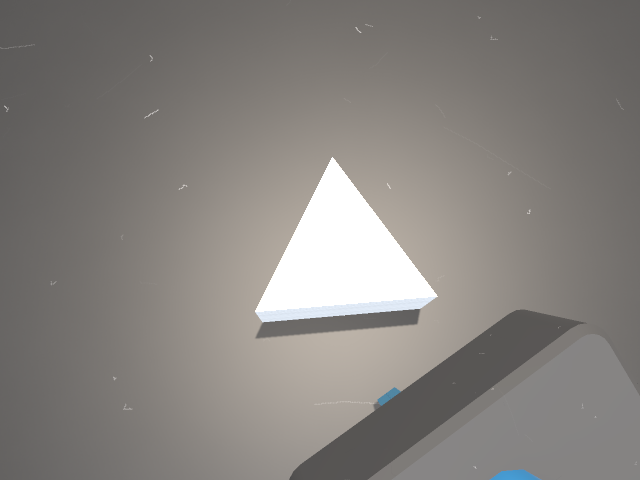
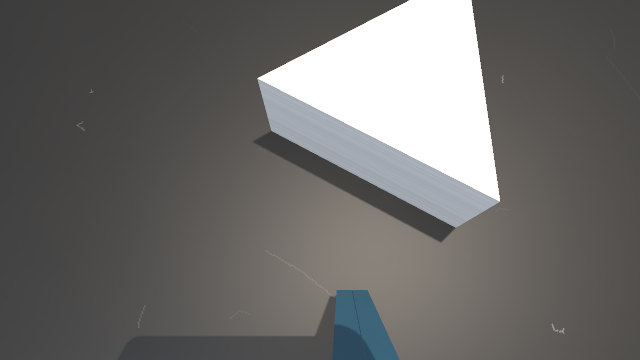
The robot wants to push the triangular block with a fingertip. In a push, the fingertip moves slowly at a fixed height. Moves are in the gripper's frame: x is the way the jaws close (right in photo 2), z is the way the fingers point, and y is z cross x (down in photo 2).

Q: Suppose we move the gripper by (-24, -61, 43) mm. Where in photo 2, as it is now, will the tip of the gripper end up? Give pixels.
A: (280, 94)

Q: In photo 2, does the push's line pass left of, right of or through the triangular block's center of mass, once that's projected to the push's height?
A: Left of it

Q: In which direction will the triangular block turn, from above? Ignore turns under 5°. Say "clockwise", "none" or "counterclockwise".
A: clockwise
